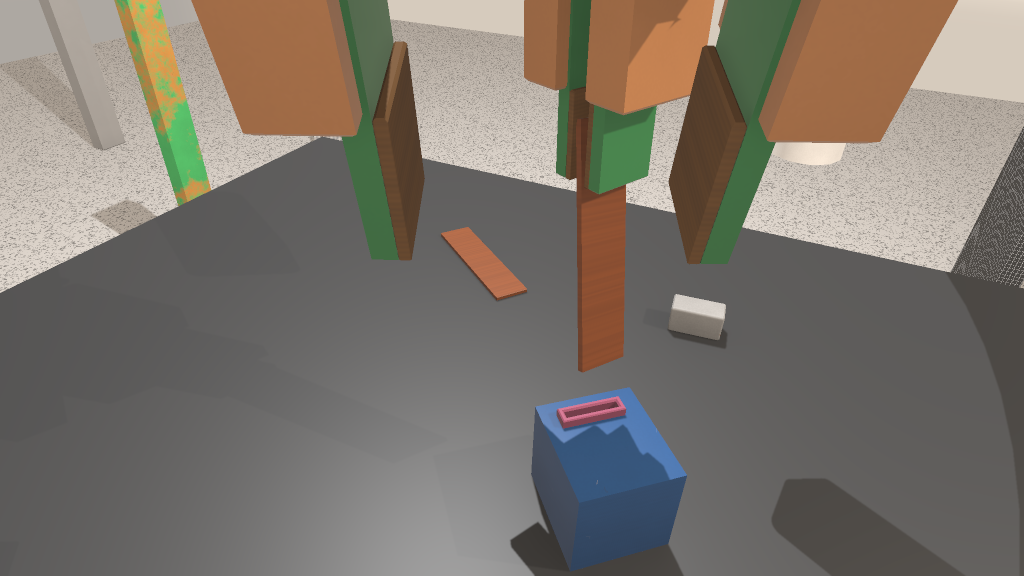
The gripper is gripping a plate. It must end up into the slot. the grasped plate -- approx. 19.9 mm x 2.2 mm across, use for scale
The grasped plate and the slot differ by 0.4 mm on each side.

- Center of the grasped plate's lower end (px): [601, 363]
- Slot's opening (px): [591, 408]
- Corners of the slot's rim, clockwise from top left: [564, 411], [615, 400], [619, 405], [566, 416]
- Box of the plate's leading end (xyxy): [578, 354, 623, 373]
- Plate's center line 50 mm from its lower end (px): [601, 221]
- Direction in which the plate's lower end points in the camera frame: [0.04, 0.95, 0.30]
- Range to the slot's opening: 23.2 cm
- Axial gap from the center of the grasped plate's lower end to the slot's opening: 21.3 mm
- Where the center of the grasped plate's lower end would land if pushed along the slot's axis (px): [595, 407]
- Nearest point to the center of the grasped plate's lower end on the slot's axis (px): [597, 364]
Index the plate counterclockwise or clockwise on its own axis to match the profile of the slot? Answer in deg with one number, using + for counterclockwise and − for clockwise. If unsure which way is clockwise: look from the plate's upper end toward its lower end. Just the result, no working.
-20
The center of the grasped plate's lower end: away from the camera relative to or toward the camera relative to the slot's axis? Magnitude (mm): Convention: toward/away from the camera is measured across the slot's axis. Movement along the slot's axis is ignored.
Away, 0.6 mm
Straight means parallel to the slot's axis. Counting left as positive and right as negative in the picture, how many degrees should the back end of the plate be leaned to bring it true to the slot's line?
-7°
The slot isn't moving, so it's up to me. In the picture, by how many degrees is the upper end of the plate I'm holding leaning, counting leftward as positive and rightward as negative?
7°
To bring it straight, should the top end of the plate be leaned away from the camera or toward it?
Lean it 16 degrees toward the camera.
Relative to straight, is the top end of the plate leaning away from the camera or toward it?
It leans 16 degrees away from the camera.
